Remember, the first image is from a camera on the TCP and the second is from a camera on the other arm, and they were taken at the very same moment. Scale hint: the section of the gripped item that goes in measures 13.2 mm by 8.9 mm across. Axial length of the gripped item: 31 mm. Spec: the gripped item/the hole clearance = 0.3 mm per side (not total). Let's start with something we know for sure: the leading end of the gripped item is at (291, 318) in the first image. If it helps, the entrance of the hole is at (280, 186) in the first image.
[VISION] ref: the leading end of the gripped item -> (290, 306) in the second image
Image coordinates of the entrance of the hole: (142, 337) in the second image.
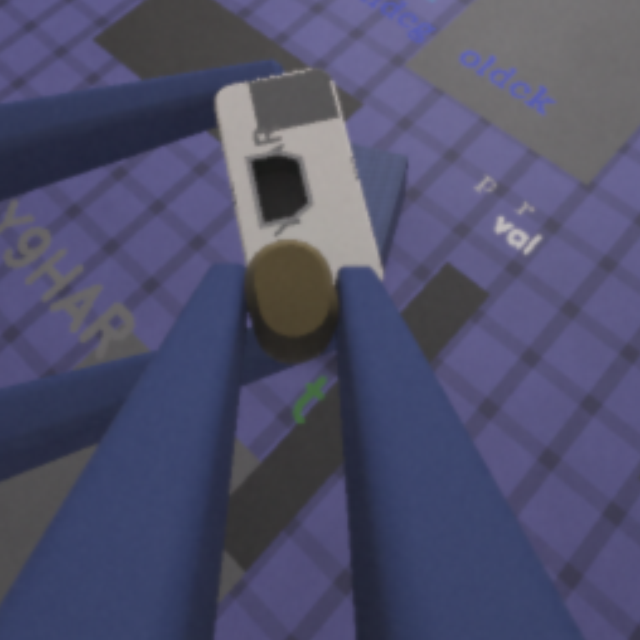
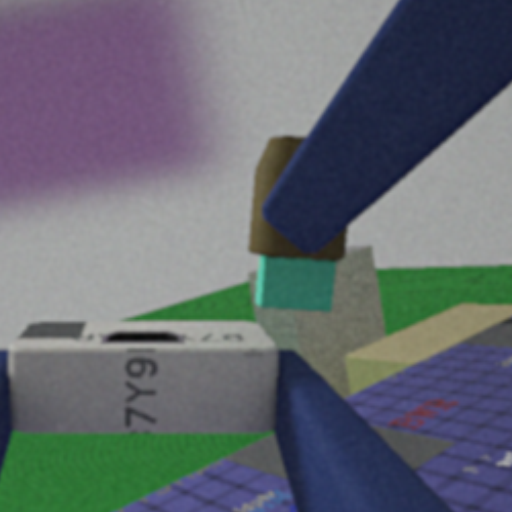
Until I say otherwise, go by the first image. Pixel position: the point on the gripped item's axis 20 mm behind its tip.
(291, 301)
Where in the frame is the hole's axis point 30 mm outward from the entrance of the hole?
(270, 125)
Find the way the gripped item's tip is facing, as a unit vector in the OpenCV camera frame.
[0.00, 0.33, 0.94]
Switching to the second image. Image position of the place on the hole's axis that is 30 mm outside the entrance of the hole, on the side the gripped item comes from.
(142, 182)
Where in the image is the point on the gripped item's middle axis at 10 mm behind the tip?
(295, 254)
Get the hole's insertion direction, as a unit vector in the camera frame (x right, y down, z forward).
[0.00, 0.99, 0.14]
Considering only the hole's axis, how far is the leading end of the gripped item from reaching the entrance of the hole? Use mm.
6.6 mm
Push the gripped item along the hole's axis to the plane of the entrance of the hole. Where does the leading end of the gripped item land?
(289, 340)
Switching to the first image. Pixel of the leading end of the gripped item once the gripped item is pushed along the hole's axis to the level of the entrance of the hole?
(292, 325)
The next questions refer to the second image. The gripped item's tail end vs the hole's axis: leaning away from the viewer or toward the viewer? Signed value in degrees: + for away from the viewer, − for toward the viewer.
2
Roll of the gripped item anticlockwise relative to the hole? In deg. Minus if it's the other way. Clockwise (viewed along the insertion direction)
0
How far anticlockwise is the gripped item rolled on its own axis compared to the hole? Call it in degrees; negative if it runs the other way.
0
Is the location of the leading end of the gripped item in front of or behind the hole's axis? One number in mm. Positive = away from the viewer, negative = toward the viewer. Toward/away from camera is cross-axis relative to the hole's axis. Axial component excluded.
-0.3
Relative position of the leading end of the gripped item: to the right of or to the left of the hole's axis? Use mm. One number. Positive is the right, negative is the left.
28.4
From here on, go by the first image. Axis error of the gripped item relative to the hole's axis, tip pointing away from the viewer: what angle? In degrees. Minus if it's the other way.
4
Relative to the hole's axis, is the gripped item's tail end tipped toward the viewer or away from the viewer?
Toward
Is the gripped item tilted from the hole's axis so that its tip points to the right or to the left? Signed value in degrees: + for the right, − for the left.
-2
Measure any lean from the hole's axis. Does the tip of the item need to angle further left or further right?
Further right
